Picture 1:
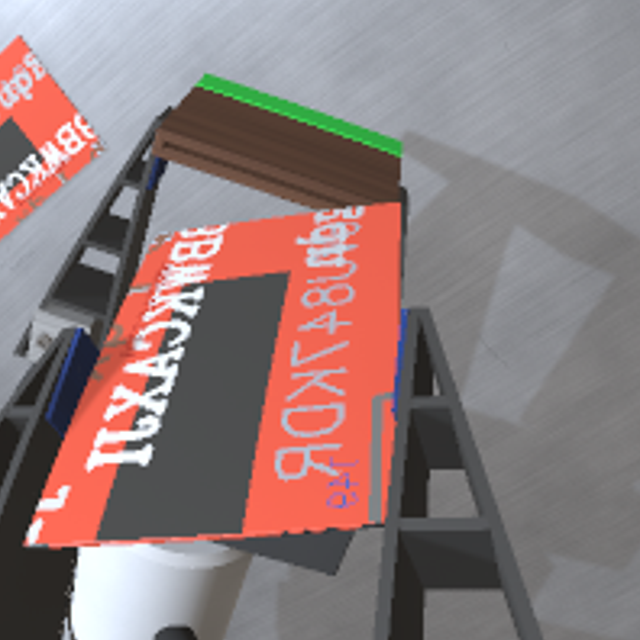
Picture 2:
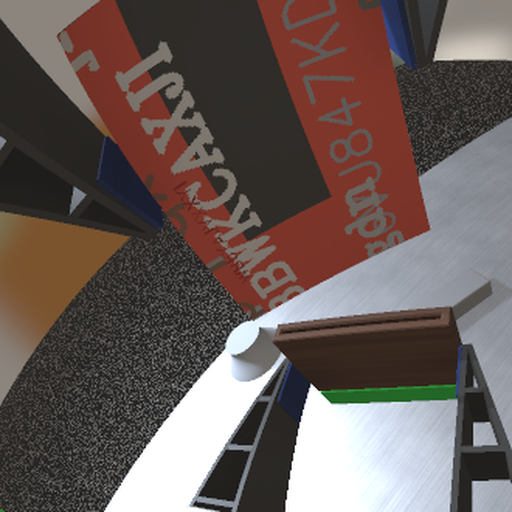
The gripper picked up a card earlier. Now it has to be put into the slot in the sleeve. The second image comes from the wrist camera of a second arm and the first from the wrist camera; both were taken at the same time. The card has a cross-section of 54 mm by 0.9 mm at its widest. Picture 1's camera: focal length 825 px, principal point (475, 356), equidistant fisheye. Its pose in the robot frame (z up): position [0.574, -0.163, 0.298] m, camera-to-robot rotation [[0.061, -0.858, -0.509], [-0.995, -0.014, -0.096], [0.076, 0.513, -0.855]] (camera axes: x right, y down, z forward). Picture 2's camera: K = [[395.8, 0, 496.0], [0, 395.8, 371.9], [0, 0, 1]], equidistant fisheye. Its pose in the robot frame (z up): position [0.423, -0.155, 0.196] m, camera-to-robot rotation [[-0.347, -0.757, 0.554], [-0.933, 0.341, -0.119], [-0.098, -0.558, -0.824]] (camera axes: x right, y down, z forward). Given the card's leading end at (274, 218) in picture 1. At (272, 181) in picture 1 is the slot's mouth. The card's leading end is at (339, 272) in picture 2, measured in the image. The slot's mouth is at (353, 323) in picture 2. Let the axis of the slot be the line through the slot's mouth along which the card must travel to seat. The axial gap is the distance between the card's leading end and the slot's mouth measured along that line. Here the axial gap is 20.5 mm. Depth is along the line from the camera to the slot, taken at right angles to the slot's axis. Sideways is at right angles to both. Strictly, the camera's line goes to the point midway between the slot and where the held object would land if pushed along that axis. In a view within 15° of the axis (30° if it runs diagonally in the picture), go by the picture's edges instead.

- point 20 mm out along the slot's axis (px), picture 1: (257, 218)
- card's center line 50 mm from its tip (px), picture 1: (235, 367)
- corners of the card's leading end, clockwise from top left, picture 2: (257, 316), (424, 230), (426, 232), (257, 319)
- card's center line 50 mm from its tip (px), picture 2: (258, 106)
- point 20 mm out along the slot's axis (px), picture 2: (327, 279)
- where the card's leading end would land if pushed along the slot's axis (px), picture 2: (365, 318)
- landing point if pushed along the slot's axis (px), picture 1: (288, 181)
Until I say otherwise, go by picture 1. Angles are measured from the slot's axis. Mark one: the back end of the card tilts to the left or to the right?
right
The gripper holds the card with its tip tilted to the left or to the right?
The tip is tilted to the left.
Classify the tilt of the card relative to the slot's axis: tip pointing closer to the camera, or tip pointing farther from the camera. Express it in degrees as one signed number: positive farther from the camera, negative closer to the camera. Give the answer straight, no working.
-2
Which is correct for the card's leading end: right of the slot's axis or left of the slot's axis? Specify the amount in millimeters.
right, 3.4 mm
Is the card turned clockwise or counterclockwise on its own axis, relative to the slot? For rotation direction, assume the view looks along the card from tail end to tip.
counterclockwise
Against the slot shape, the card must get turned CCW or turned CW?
CW
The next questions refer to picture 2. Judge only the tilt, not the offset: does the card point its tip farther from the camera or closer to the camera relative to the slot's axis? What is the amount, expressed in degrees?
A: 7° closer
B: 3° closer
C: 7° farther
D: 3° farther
D
